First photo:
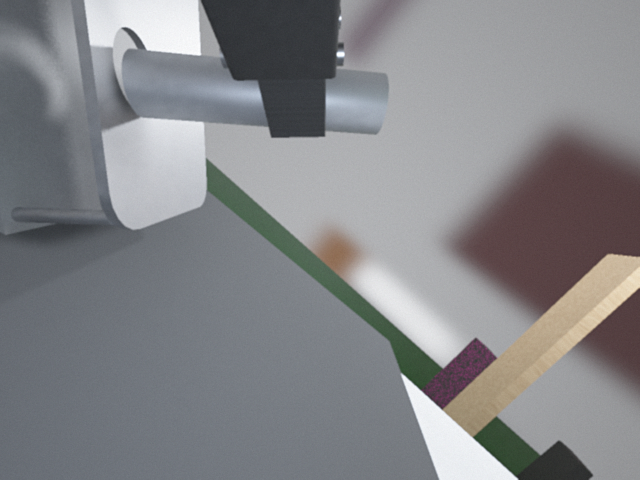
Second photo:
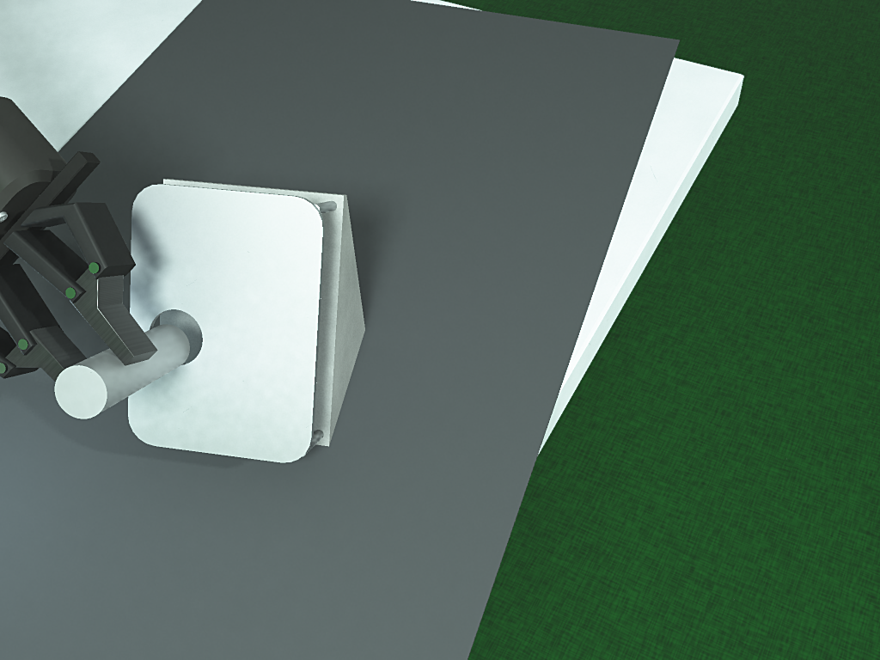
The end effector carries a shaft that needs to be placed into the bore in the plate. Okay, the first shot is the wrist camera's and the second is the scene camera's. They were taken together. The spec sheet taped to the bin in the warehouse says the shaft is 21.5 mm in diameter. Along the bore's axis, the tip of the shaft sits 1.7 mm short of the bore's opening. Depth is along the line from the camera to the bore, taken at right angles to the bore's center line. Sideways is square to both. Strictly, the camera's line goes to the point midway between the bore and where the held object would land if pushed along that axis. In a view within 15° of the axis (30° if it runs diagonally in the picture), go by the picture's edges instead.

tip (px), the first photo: (139, 84)
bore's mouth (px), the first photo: (137, 73)
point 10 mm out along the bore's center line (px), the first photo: (166, 75)
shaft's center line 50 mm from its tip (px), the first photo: (282, 97)
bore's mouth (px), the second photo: (175, 337)
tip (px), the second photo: (168, 346)
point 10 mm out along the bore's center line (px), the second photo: (166, 341)
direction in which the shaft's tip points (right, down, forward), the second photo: [0.13, -0.19, 0.97]
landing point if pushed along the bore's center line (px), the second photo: (169, 345)
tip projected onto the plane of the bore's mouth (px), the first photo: (134, 84)
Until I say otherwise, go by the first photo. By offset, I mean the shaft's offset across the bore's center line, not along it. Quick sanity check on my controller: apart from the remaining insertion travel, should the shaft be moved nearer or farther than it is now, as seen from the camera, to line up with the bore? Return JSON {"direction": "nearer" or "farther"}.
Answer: {"direction": "farther"}
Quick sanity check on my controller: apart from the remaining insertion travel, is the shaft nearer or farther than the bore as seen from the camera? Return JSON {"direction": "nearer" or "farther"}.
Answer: {"direction": "nearer"}
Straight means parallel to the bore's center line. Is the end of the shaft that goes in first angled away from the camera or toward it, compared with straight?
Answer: toward
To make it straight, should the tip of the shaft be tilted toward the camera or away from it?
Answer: The tip should be tilted 2° away from the camera.
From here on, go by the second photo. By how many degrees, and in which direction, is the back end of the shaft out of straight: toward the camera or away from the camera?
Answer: 2°, toward the camera
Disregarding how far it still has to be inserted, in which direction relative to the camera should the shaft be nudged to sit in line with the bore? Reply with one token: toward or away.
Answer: toward
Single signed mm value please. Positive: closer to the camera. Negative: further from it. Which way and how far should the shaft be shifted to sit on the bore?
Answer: 5
